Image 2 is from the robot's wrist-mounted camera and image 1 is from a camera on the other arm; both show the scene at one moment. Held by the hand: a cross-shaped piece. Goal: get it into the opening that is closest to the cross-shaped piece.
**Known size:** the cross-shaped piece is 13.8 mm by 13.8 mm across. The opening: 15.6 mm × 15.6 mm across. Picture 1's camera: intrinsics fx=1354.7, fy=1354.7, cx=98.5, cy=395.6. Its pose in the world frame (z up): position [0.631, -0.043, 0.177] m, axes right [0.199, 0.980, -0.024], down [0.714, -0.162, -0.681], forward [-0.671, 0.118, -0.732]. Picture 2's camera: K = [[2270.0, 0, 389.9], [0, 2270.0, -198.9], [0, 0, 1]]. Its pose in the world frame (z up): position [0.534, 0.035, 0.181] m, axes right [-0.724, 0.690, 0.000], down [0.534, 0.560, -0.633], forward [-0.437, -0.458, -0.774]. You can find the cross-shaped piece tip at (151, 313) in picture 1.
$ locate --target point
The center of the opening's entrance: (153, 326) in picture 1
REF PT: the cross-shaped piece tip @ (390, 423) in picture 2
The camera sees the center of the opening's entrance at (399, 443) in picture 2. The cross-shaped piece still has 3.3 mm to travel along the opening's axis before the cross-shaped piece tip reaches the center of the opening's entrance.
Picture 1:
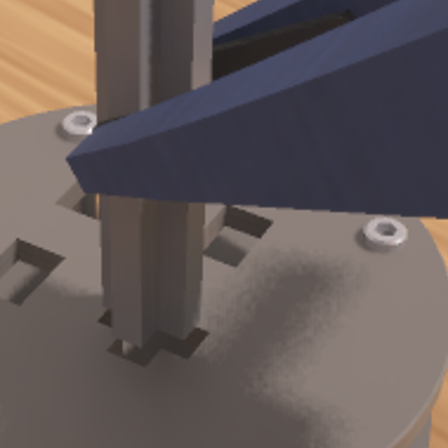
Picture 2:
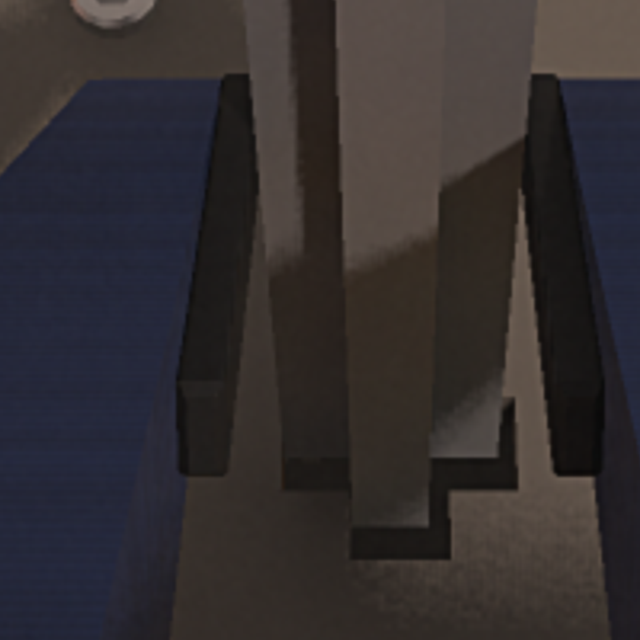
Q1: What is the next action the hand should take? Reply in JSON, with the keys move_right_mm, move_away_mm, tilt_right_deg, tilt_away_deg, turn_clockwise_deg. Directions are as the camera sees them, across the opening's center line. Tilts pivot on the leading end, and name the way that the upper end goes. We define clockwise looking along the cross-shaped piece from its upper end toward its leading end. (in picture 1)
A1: {"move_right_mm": 0.3, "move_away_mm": 0.5, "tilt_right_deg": 0, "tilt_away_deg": 0, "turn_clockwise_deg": 0}

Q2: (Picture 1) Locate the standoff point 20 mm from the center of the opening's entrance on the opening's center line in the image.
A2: (153, 222)

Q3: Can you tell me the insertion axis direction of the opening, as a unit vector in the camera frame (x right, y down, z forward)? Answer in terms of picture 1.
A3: [0.02, 0.68, 0.73]

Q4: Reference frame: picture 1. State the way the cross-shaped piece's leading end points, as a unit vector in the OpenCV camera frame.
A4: [0.02, 0.68, 0.73]

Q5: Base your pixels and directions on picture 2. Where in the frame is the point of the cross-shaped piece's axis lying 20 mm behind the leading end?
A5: (390, 279)

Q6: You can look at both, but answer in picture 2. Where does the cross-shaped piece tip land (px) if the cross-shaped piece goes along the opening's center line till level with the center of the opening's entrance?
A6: (390, 444)

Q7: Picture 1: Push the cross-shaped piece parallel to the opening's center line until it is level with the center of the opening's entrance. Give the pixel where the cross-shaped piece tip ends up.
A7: (151, 329)

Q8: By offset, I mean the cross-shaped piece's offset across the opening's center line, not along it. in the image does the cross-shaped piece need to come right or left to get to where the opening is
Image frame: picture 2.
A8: right
